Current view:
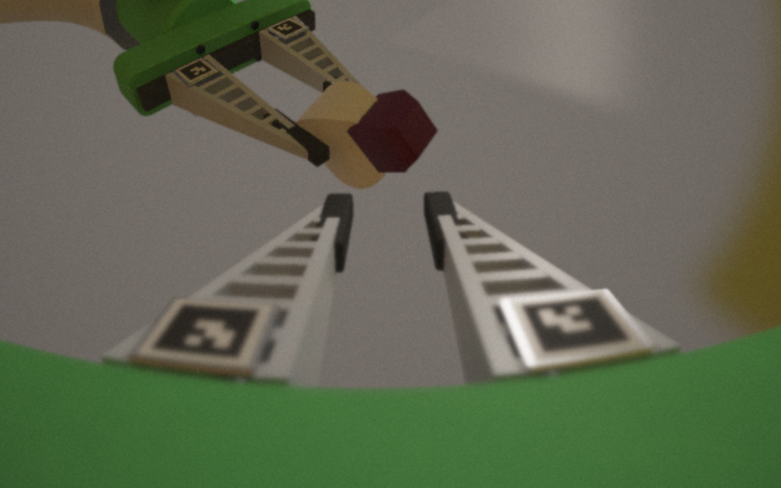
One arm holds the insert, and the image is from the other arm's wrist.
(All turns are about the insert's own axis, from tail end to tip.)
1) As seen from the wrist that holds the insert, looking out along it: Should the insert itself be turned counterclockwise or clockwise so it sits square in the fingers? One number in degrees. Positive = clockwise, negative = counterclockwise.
-15
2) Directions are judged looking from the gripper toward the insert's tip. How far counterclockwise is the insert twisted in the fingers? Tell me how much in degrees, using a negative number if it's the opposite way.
-15
